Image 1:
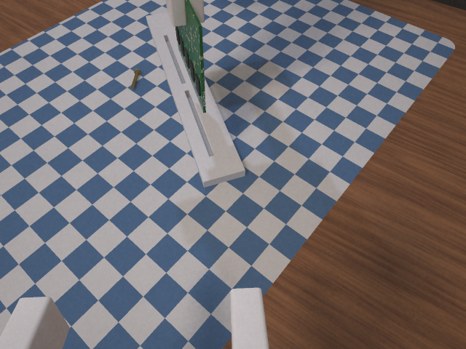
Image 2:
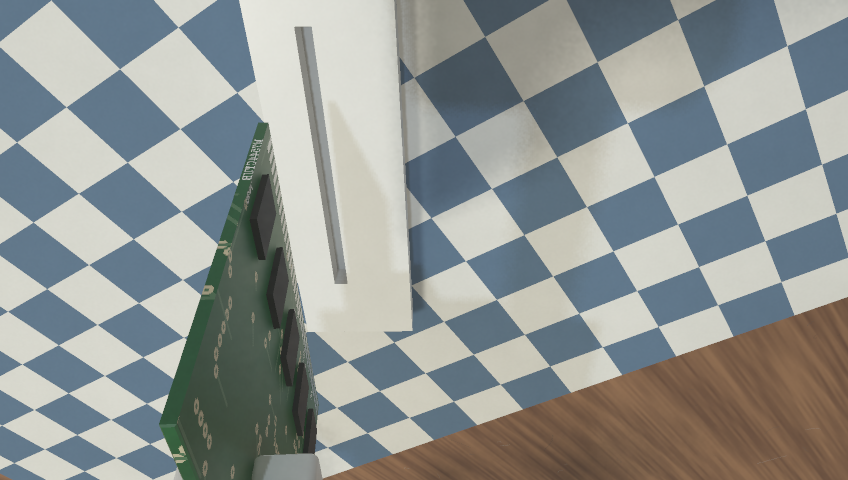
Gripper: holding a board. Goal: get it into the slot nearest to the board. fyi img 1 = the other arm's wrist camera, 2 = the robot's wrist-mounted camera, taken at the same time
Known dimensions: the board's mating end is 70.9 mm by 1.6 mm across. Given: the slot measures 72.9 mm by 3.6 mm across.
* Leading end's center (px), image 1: [191, 78]
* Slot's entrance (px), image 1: [198, 120]
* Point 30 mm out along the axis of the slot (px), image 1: [194, 91]
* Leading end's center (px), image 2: [293, 287]
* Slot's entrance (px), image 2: [324, 174]
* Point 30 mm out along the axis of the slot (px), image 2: [306, 259]
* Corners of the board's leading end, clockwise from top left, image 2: [259, 130], [270, 129], [318, 399], [311, 400]
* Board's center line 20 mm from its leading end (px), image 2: [279, 370]
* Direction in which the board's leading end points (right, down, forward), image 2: [-0.05, -0.62, 0.78]
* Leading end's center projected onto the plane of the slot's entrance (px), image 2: [321, 168]
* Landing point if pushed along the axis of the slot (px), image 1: [196, 119]

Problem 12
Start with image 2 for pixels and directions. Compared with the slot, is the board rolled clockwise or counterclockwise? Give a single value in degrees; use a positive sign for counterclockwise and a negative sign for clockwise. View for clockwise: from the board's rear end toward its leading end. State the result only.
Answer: -0.8

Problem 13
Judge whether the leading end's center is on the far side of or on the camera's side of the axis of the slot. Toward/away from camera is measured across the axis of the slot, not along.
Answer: Camera's side

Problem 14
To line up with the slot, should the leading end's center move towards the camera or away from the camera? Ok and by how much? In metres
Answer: 0.0016 m away

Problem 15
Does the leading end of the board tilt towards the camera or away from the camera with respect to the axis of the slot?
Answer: Away

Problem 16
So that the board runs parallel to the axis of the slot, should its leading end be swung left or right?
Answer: Right

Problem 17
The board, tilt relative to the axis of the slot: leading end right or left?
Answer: Left

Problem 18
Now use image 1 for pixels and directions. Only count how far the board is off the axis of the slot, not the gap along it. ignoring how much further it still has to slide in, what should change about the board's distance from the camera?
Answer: make it closer

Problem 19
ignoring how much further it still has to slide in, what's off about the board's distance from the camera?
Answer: it's too far
